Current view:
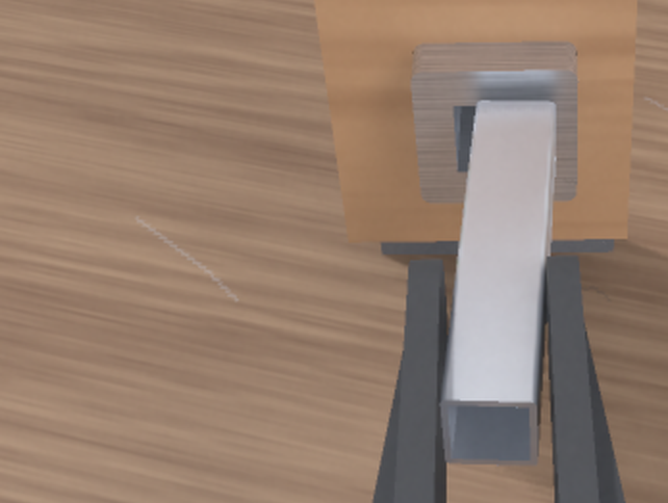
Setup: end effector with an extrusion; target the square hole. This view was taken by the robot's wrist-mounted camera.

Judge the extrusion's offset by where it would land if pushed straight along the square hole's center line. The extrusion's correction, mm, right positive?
-2.6 mm

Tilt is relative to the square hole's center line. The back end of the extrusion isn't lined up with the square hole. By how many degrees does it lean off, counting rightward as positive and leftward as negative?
-3°

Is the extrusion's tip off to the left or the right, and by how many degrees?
The right, 3°

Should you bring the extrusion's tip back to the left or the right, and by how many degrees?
The left, 3°

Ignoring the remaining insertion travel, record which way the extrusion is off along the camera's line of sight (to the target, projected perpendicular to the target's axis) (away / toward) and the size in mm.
Toward, 2.6 mm
